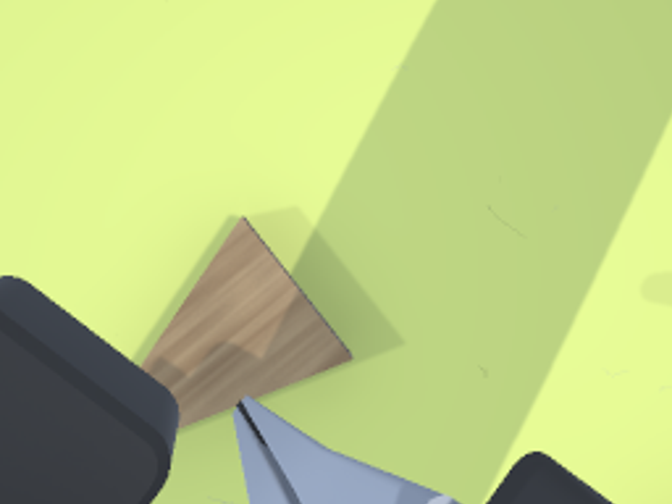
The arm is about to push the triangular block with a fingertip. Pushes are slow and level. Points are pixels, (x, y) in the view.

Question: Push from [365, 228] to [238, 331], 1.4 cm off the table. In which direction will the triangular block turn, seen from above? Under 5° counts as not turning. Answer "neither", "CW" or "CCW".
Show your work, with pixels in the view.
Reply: In the view, it goes mostly left.
The center of mass is at [223, 345].
The push's line passes through the center of mass.
Pushing left, through the center of mass, slides it with almost no turn.
Answer: neither
